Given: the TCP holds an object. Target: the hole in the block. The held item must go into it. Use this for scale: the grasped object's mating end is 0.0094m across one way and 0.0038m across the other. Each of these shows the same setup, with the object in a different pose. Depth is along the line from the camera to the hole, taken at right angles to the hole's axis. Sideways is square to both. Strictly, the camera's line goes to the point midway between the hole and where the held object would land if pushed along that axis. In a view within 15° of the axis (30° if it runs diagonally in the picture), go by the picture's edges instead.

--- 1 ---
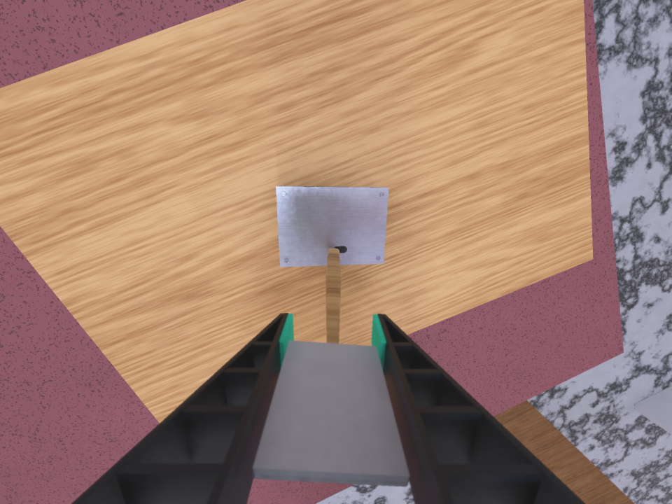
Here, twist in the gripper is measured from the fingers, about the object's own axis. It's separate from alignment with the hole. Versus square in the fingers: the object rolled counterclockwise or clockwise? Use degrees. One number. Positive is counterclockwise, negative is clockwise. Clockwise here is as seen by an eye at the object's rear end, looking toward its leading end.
-4
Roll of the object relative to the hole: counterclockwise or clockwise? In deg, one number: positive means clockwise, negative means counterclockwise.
4
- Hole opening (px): [340, 249]
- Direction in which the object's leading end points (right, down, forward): [-0.01, -0.28, 0.96]
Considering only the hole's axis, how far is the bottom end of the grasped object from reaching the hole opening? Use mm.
Hard to tell from this far: roughly 0 to 13 mm. A closer look would help.

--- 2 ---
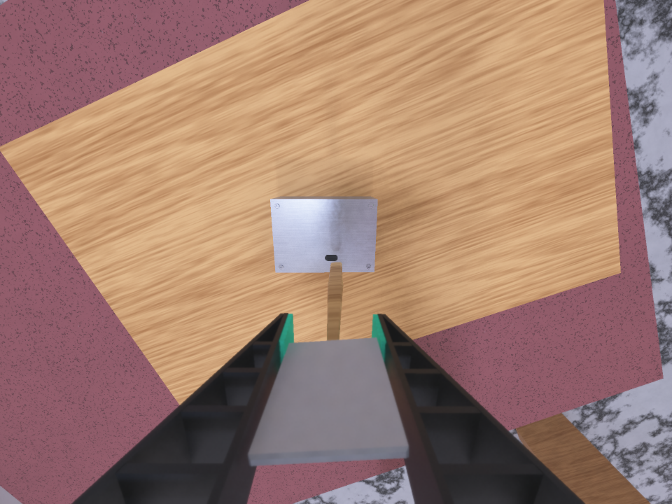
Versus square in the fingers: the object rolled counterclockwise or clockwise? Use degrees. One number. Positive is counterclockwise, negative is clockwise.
5
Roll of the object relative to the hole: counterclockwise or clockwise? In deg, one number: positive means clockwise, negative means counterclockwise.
-4
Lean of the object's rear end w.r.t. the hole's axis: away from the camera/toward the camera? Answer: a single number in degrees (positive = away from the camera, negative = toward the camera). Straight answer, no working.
-6
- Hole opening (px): [331, 257]
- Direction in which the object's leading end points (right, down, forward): [0.01, -0.17, 0.98]
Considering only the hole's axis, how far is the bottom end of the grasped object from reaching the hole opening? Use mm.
Hard to tell from this far: roughly 1 to 24 mm. A closer look would help.

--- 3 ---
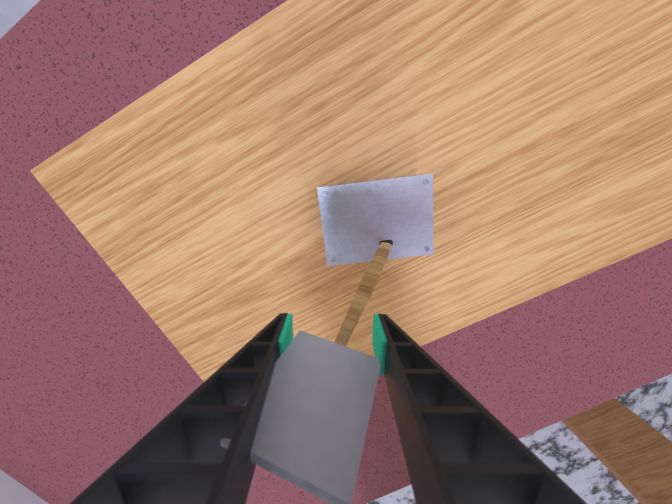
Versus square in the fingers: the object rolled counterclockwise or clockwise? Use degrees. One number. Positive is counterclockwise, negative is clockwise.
-8
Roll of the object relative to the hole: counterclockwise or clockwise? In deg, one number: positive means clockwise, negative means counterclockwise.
16
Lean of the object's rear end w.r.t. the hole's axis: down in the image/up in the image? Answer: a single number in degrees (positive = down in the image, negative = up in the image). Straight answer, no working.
3
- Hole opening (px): [386, 243]
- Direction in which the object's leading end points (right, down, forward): [0.32, -0.31, 0.89]
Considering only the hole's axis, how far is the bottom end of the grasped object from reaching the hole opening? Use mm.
Hard to tell from this far: roughly 0 to 17 mm. A closer look would help.

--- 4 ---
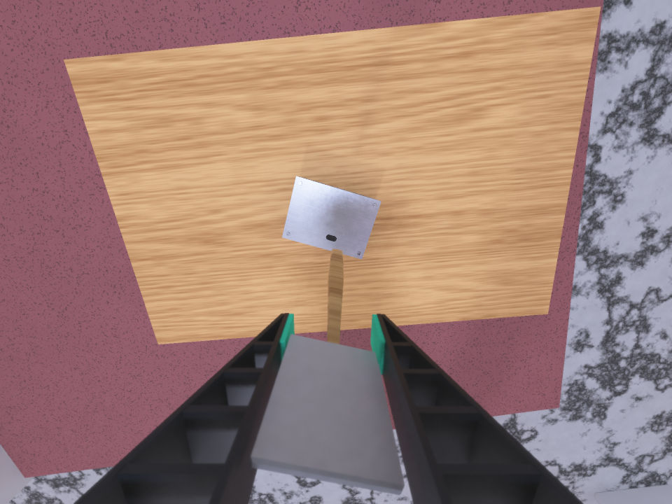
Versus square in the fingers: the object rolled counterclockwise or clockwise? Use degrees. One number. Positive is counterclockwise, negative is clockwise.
-13
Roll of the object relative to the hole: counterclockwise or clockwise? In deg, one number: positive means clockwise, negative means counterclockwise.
-3
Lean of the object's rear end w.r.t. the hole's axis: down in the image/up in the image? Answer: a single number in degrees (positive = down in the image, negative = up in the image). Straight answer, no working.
0
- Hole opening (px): [331, 238]
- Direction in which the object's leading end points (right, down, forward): [0.02, -0.27, 0.96]
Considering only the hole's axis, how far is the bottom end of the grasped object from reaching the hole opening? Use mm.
Hard to tell when looking along the axis: roughly 46 to 73 mm. A side view would settle it.

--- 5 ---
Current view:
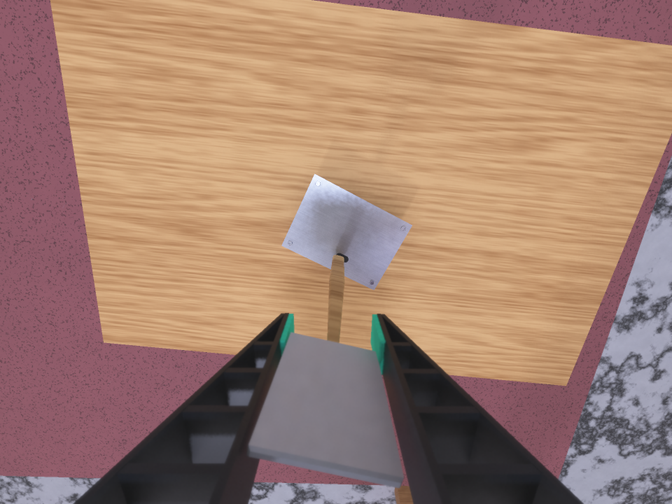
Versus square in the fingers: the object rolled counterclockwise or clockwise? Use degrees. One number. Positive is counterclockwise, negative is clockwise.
-13
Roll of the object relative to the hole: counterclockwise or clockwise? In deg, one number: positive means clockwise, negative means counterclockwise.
-14
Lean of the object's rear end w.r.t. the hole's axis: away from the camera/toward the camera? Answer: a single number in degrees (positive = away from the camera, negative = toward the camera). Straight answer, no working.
-2
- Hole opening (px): [342, 257]
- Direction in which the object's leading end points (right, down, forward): [0.02, -0.22, 0.97]
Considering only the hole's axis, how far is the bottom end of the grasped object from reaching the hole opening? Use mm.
Hard to tell from this far: roughly 0 to 15 mm. A closer look would help.

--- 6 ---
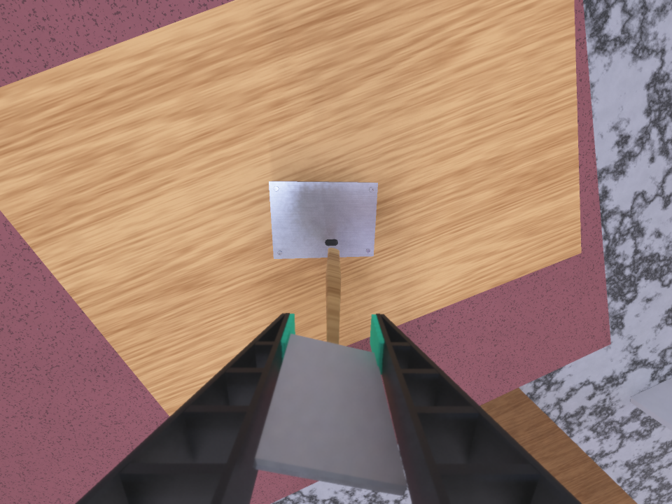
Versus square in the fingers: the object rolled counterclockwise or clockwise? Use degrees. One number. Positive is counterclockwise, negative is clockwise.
-14
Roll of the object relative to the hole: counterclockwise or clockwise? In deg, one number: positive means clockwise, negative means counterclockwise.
14
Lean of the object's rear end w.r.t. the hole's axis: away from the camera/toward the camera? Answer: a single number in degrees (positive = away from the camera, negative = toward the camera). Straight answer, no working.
-4
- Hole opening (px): [331, 242]
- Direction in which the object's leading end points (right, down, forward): [-0.01, -0.28, 0.96]
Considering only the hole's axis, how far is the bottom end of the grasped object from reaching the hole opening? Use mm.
Hard to tell from this far: roughly 3 to 25 mm. A closer look would help.

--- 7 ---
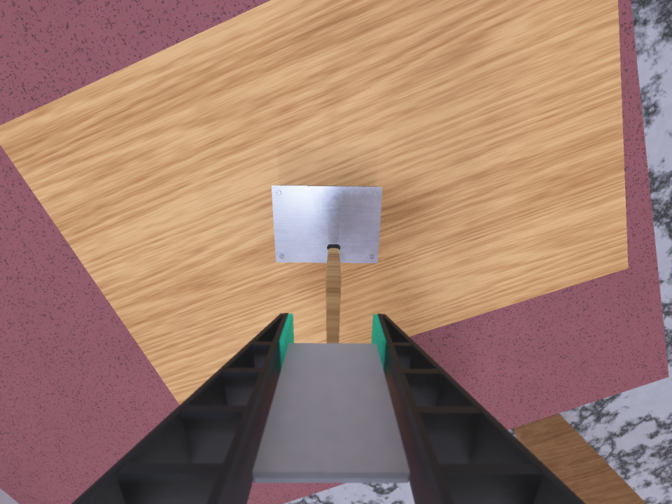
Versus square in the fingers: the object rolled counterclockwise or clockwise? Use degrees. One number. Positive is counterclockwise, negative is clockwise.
0
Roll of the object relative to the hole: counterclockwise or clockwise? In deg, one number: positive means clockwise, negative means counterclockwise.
0
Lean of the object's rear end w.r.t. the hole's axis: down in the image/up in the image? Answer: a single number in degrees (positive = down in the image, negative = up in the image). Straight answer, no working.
0
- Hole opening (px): [333, 247]
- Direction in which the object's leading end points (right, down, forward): [-0.01, -0.28, 0.96]
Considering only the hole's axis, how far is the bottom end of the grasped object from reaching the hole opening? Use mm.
Hard to tell when looking along the axis: roughly 0 to 19 mm. A side view would settle it.

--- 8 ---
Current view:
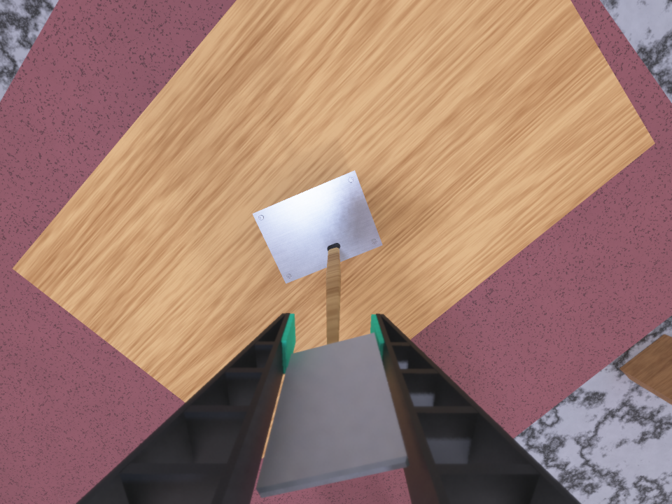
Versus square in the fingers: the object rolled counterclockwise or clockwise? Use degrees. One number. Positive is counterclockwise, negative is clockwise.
17
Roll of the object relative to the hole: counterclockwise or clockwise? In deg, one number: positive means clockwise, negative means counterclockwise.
6
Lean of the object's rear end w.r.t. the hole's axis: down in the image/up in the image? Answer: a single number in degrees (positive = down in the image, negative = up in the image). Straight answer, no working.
4
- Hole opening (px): [333, 247]
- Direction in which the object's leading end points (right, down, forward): [-0.01, -0.28, 0.96]
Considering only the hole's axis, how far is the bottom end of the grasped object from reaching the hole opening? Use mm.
Hard to tell when looking along the axis: roughly 0 to 14 mm. A side view would settle it.
